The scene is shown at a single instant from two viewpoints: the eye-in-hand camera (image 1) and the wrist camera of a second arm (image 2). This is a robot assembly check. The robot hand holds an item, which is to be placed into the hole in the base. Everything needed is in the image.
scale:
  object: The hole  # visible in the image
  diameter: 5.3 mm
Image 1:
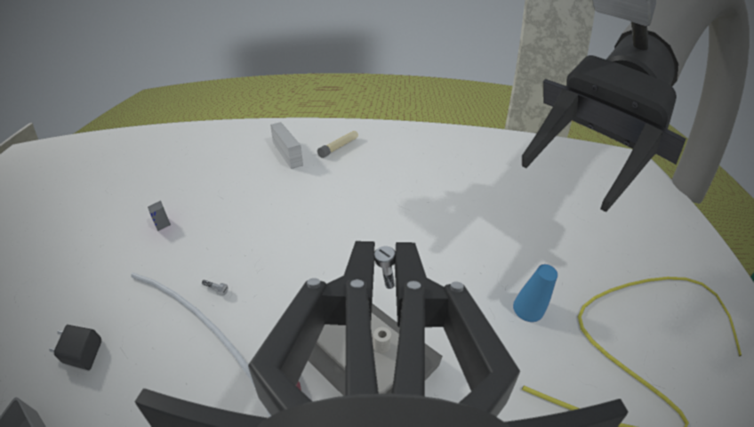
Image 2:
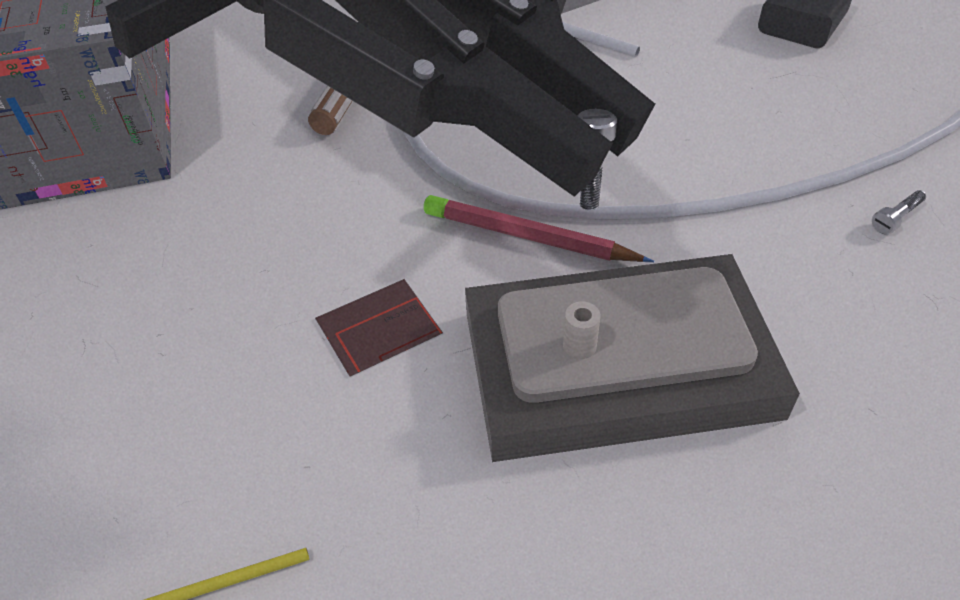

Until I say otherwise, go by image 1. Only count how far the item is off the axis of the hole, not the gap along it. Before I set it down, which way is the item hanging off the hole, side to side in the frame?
Right

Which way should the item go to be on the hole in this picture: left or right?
left

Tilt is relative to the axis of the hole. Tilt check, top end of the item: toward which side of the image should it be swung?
Right

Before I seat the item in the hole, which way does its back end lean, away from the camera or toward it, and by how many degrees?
Toward the camera, by 5 degrees.

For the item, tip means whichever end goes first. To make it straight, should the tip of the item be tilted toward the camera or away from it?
The tip should be tilted 5° toward the camera.

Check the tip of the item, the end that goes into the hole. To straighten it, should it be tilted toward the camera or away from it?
Toward the camera
